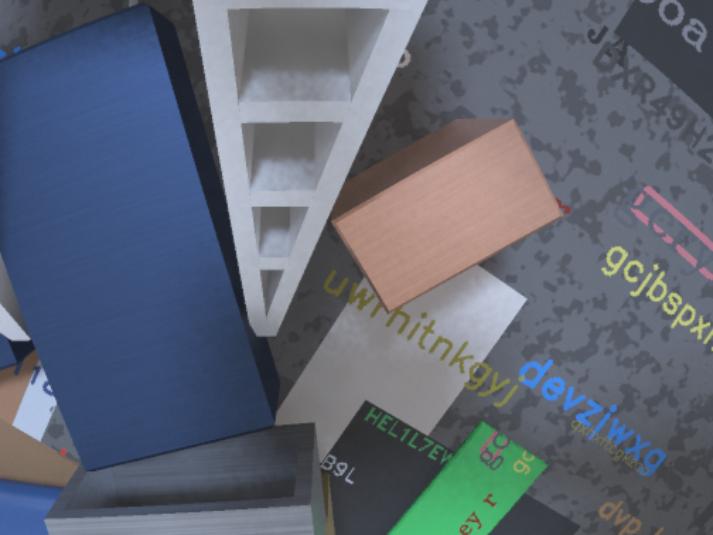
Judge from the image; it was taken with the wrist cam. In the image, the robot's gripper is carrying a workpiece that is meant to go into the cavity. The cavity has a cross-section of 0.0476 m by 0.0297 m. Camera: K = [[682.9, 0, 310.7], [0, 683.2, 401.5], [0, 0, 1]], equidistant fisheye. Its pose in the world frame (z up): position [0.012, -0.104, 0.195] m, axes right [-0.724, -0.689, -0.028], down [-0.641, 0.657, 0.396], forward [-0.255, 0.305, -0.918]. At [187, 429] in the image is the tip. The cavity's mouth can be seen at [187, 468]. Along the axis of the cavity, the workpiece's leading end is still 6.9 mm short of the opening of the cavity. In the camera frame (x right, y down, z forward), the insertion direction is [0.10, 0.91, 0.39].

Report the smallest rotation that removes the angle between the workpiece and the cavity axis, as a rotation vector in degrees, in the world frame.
[-1, -1, -9]
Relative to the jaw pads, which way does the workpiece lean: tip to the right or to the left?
right
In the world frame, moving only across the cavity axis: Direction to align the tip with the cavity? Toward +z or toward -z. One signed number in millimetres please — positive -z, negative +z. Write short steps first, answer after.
Move to the right ≈ -1.7 mm, along [-0.62, -0.73, -0.28]
Move further from the camera ≈ -4.7 mm, along [0.18, 0.21, -0.96]
z: -1.7 × -0.28 + -4.7 × -0.96 = 5.0 mm
Answer: -5.0
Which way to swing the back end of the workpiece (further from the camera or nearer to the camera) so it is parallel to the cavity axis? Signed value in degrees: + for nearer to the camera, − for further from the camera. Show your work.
If it were straight, the workpiece would be seen about 66° from end-on
It's seen about 70° from end-on
Its back end leans 70 - 66 = 4° further from the camera, so its tip points nearer to the camera
Answer: 4
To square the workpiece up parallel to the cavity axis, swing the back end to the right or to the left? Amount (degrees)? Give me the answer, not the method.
right, 8°
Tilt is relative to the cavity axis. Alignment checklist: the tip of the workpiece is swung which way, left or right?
right
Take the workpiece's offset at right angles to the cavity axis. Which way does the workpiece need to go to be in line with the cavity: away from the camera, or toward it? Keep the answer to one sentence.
It needs to go toward the camera.
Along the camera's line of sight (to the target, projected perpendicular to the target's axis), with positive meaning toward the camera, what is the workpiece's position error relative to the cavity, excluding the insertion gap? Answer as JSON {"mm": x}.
{"mm": -4.7}
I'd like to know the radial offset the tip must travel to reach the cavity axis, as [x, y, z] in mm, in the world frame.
[0.2, 0.3, 4.9]
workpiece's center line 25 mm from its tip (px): [149, 321]
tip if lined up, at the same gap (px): [181, 439]
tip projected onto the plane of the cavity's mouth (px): [192, 457]
